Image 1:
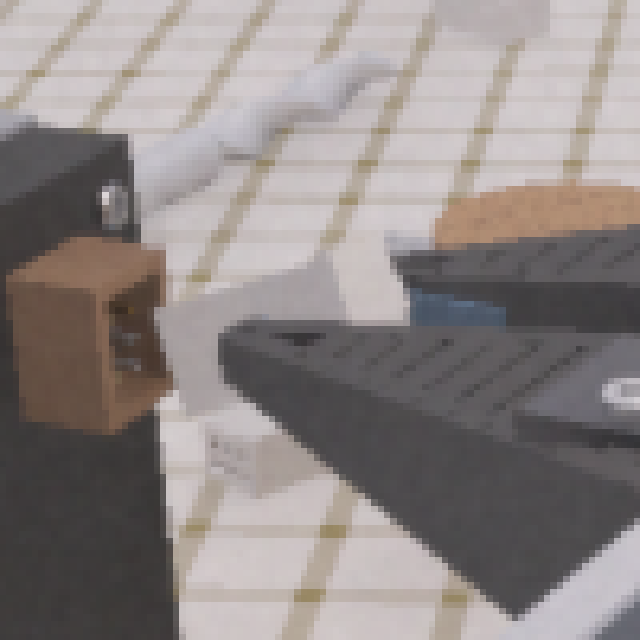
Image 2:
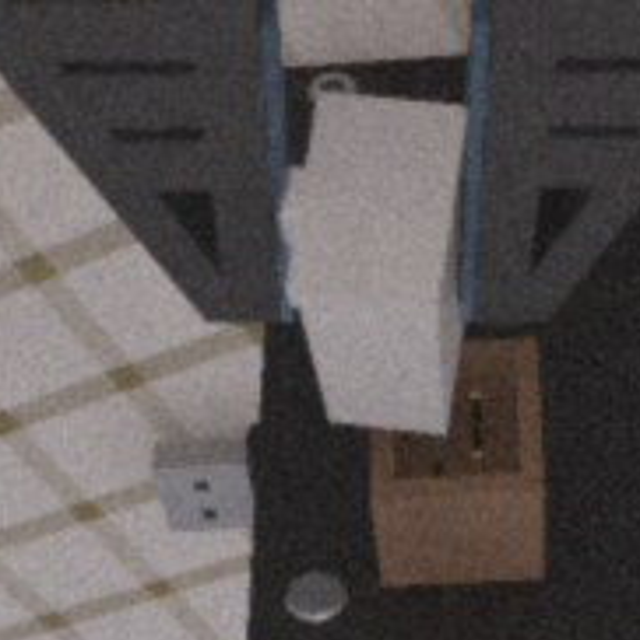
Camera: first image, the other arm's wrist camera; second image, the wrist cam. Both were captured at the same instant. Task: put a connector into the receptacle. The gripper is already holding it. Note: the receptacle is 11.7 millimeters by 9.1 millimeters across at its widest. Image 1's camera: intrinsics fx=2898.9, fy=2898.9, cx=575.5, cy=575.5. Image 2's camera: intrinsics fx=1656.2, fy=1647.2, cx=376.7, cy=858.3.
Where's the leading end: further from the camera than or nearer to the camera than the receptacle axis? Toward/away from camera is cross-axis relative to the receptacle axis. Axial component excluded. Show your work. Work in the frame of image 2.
Image 2: leading end at (399, 357), receptacle at (455, 416)
Image 1: leading end at (193, 356), receptacle at (137, 341)
Let g be the gap along the axis, d the offset away from image 2's camera, and s the offset to the right in image 2
s ≈ -3.7 mm
In image 2 it looks 4.5 mm out along the axis: 0.69 g + 0.73 d + 0.02 s = 4.5
In image 1 it looks 0.6 mm across the axis (down is positive): 0.87 d + 0.49 s = 0.6
Solving: g = 3.7 mm, d = 2.8 mm
Answer: further
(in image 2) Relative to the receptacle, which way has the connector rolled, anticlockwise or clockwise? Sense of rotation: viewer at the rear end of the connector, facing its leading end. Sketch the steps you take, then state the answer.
Across its leading end, its midline runs from (342, 350) to (457, 363)
Matched to the receptacle, that would run from (341, 360) to (457, 354)
So it's rolled about 10° clockwise
Answer: clockwise
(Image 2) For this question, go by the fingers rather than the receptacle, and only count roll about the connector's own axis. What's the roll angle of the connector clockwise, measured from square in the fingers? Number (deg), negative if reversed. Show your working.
Across its leading end, its midline runs from (342, 350) to (457, 363)
Square in the fingers, that would run from (341, 359) to (457, 355)
So it's rolled about 9° clockwise
Answer: 9
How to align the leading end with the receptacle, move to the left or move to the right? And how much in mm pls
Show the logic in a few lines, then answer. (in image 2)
Leading end at (399, 357), receptacle at (455, 416)
Gap along the axis ≈ 3.7 mm
Pushed straight in, it lands at (403, 393)
Its miss has a component of 50.4 px to the left
Scale that way ≈ 13.46 px/mm
Offset = 50.4 / 13.46 = 3.7 mm
Answer: 3.7 mm right
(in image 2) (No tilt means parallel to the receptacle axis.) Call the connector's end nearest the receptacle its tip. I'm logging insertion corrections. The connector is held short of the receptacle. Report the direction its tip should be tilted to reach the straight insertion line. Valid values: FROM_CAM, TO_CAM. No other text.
TO_CAM
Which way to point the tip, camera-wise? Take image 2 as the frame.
Toward the camera.
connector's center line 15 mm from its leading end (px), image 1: (309, 323)
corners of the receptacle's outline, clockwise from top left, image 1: (105, 301), (157, 269), (168, 379), (117, 412)
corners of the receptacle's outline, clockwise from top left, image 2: (394, 361), (514, 355), (519, 473), (393, 479)
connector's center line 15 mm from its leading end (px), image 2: (386, 261)
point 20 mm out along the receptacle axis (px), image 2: (441, 193)
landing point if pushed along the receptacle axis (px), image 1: (162, 351)
